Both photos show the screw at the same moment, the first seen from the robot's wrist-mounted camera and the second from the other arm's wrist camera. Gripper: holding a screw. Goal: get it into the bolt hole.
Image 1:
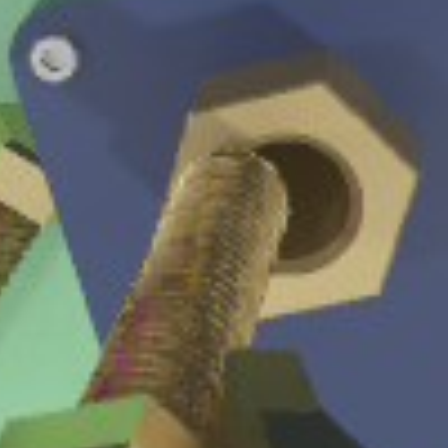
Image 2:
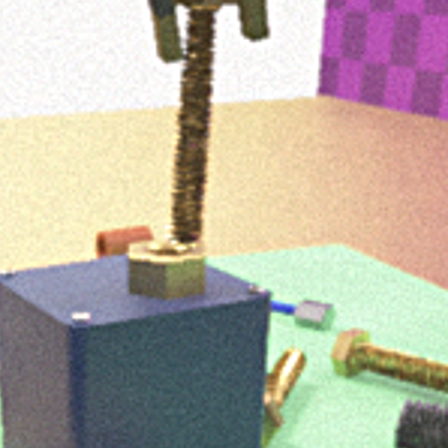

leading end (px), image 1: (233, 199)
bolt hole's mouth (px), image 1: (285, 205)
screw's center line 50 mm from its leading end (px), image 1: (152, 417)
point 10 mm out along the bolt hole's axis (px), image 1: (279, 240)
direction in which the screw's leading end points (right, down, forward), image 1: [0.24, -0.36, 0.90]
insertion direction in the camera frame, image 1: [0.20, -0.36, 0.91]
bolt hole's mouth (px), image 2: (167, 249)
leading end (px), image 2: (184, 242)
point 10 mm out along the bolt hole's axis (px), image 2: (168, 216)
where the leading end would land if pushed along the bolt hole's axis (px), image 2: (184, 248)
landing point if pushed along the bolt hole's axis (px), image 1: (235, 193)

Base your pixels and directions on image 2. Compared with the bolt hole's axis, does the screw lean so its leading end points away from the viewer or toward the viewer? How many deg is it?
toward, 1°

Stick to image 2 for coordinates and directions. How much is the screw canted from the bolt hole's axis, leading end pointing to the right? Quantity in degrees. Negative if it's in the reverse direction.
-2

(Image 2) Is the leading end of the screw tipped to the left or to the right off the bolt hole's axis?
left

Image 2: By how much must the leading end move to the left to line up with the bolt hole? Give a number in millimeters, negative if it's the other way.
5.3
